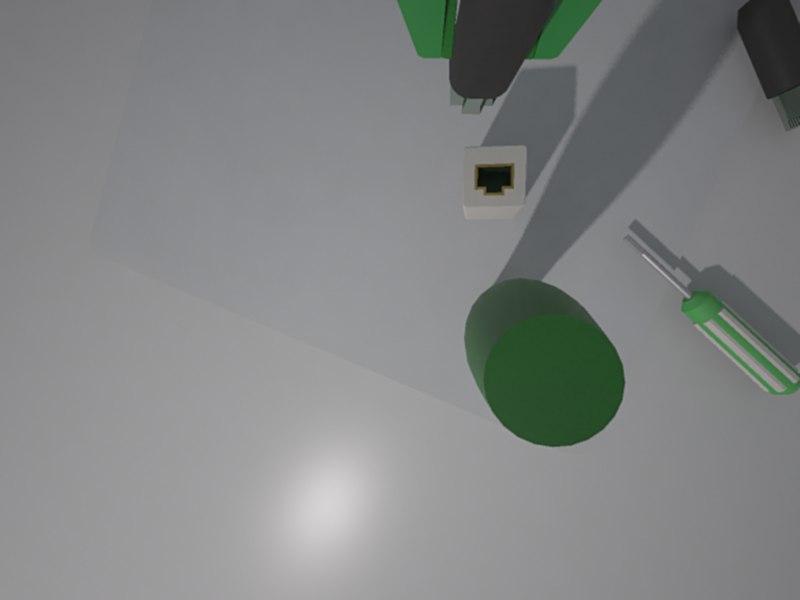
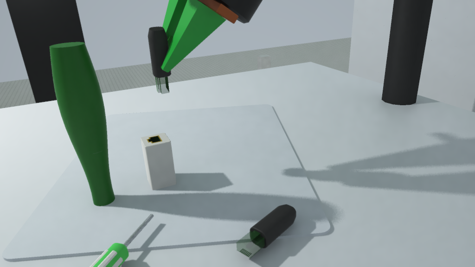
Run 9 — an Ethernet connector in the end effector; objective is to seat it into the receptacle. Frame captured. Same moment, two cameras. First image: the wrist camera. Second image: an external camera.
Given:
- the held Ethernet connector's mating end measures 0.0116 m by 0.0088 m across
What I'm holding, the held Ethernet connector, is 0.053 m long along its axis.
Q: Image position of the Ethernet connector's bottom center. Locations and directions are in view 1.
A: (471, 93)
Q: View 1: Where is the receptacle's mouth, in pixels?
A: (494, 176)
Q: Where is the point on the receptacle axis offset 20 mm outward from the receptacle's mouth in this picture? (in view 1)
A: (497, 163)
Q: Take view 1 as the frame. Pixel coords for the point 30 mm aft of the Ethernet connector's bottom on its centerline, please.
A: (492, 35)
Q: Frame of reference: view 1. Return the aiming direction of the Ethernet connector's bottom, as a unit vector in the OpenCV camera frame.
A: [0.02, -0.09, 1.00]
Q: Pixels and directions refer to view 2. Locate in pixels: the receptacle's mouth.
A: (155, 139)
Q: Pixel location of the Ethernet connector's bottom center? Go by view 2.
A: (163, 90)
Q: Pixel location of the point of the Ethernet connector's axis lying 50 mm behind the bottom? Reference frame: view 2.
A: (157, 31)
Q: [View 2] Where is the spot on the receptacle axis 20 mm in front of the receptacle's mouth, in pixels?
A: (151, 117)
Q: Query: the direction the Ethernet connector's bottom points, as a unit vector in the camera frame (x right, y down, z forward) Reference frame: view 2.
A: [0.00, 0.85, 0.53]
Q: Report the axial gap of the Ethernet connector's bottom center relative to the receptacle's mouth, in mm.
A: 38.8 mm
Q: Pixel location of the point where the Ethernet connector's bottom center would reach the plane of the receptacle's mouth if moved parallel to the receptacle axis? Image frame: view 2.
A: (169, 132)
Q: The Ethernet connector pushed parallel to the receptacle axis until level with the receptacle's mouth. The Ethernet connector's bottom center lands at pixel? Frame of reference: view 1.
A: (471, 136)
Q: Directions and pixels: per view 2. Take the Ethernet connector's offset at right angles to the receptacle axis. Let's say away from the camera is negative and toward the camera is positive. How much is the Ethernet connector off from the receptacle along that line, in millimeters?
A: -10.8 mm
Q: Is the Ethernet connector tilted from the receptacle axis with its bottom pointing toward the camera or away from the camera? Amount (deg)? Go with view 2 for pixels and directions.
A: away, 8°
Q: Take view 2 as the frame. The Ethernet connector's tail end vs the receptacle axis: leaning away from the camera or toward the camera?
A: toward
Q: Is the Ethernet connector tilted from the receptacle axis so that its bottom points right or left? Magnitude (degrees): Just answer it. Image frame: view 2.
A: left, 1°
